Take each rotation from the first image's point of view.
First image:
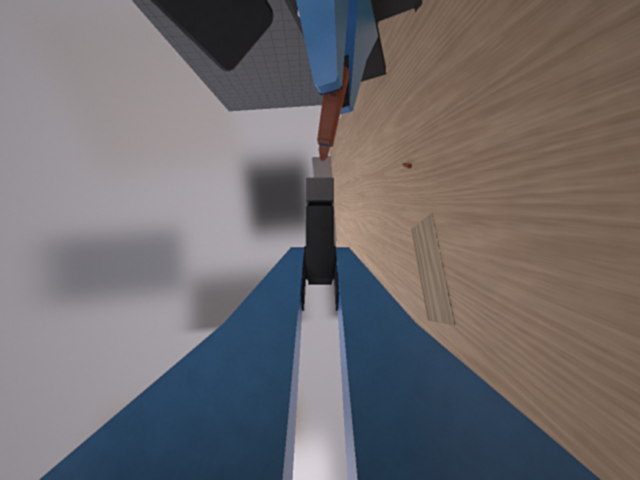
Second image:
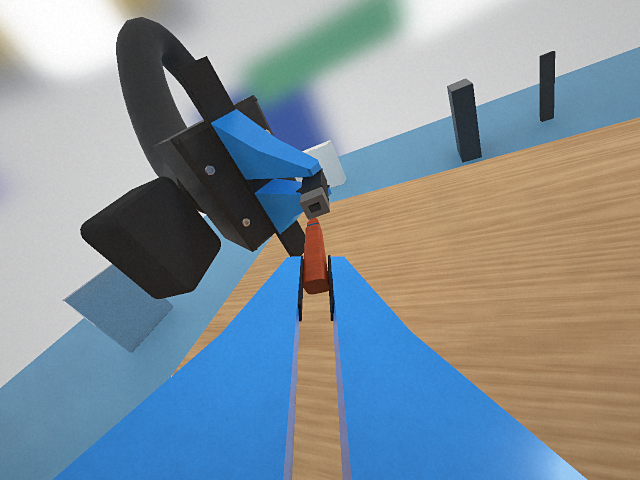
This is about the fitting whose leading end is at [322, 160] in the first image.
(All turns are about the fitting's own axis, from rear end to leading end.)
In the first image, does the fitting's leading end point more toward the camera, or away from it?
Toward
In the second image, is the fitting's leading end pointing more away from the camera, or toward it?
Away
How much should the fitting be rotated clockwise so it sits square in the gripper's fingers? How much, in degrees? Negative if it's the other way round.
-18
